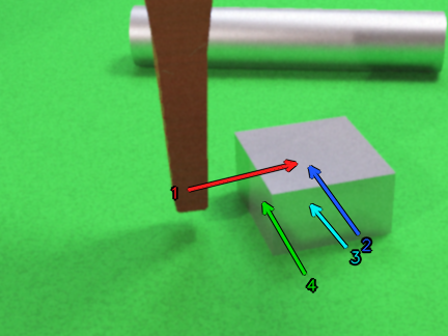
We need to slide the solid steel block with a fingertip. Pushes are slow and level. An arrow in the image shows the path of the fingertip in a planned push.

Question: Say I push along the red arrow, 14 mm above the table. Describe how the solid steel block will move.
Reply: It slides, and turns clockwise by about 20° (seen from above).
